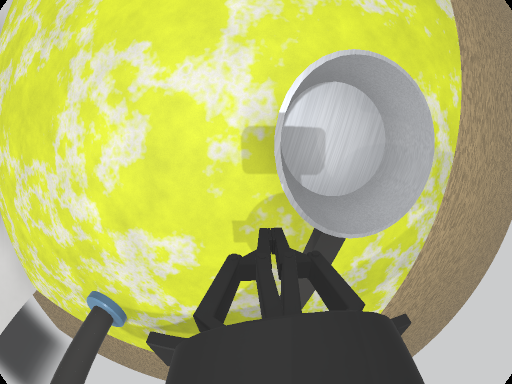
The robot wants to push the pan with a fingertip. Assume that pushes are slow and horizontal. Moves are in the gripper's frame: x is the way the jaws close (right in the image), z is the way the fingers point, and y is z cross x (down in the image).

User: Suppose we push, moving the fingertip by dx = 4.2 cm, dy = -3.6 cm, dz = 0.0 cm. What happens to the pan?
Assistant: It slides along with almost no turn.

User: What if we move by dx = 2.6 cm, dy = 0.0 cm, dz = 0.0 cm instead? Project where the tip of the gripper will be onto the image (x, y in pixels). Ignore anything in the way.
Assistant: [306, 233]

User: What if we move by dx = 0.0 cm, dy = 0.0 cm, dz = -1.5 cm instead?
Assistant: [272, 247]

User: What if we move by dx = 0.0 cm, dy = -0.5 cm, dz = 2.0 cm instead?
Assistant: [268, 217]
